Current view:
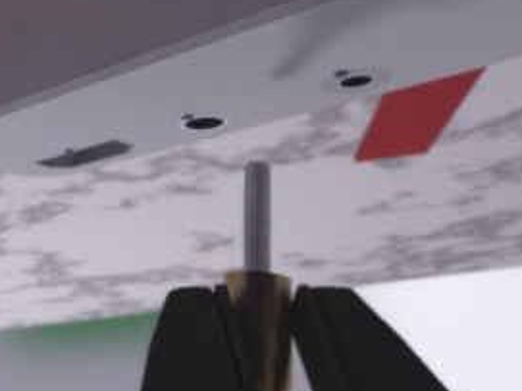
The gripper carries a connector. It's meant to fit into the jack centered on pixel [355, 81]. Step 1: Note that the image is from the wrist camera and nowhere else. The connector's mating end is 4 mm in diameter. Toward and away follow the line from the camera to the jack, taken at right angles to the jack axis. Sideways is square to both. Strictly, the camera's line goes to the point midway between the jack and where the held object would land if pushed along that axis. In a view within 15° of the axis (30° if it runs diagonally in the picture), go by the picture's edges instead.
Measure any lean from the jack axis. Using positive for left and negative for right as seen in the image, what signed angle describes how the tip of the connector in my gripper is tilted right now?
-7°
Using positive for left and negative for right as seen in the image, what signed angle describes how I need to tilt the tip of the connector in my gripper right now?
7°
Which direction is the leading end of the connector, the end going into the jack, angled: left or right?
right
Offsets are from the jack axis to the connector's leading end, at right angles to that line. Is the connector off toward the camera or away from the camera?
away from the camera
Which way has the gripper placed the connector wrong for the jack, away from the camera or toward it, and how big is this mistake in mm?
Away from the camera, 3 mm.
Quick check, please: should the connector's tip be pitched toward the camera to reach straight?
Yes
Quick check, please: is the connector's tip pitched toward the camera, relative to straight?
No
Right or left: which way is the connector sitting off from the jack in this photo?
left
